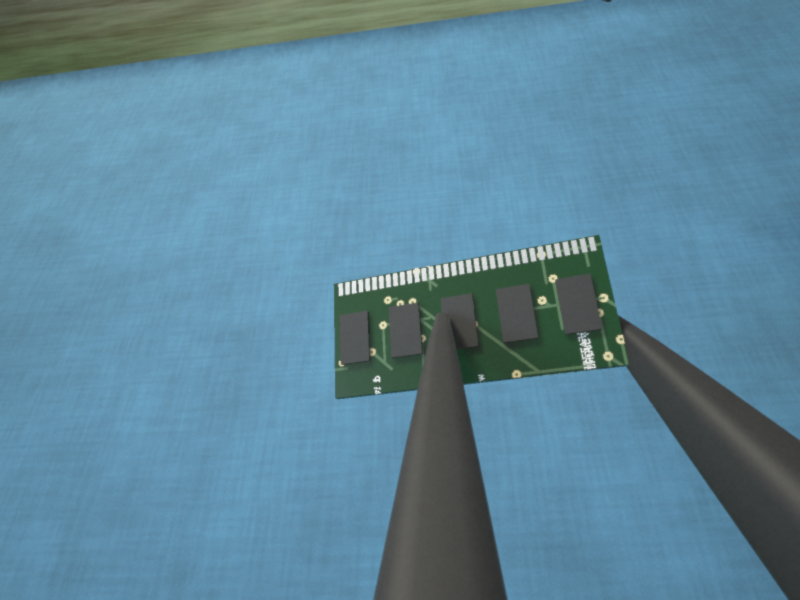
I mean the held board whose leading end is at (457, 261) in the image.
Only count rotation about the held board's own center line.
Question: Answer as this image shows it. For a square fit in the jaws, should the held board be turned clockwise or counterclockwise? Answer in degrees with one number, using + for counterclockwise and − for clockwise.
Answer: -18
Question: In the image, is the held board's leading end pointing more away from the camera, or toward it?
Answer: Away
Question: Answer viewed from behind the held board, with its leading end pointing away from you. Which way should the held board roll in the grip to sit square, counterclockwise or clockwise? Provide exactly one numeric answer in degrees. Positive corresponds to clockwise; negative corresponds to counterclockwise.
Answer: 18
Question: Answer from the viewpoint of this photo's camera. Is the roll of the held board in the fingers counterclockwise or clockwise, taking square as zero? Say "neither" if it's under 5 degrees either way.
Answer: Counterclockwise
